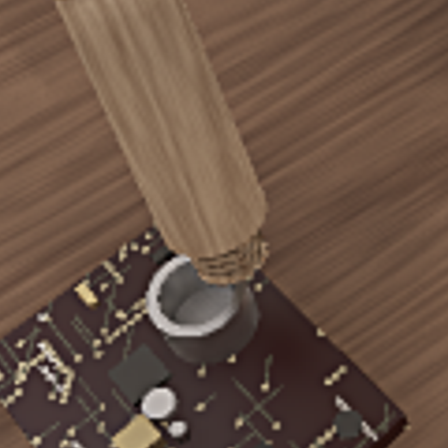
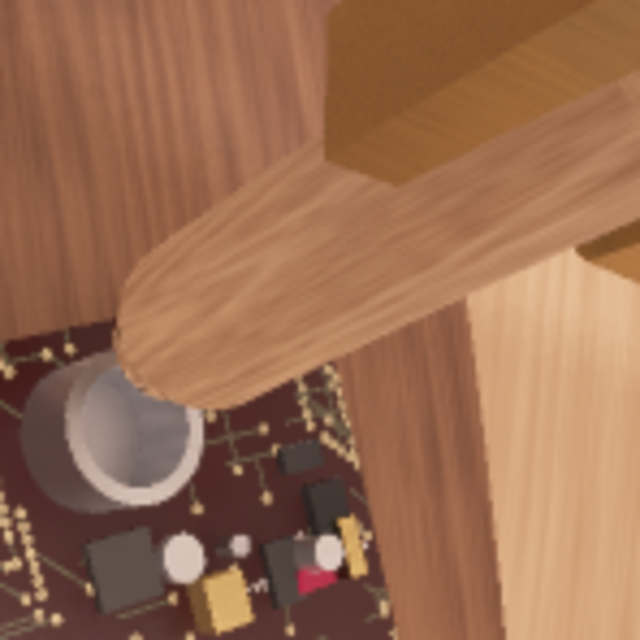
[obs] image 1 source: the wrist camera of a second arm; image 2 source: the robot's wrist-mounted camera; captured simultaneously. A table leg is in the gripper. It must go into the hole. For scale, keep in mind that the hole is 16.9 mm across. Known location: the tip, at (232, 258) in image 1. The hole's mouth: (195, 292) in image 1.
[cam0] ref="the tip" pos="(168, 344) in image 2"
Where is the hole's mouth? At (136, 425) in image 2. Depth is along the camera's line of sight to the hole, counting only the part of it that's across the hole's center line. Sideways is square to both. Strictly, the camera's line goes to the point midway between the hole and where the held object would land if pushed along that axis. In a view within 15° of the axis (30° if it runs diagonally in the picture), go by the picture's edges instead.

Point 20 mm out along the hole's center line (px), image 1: (168, 242)
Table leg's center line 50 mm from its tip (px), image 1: (151, 71)
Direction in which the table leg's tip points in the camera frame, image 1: [0.17, 0.72, 0.68]
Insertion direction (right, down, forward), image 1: [0.10, 0.58, 0.81]
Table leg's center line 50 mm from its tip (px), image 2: (345, 240)
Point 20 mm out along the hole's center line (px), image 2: (220, 405)
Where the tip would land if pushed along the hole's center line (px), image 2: (141, 353)
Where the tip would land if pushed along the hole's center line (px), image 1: (239, 274)

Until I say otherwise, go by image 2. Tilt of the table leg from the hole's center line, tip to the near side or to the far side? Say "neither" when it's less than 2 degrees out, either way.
Far side

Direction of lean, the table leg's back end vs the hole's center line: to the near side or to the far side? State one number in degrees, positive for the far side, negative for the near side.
-11

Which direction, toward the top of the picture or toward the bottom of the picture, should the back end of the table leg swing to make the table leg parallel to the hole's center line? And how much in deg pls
Down, 5 degrees

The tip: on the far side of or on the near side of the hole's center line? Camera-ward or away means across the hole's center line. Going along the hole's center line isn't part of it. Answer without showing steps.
Far side

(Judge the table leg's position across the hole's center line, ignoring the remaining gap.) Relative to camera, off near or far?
Far
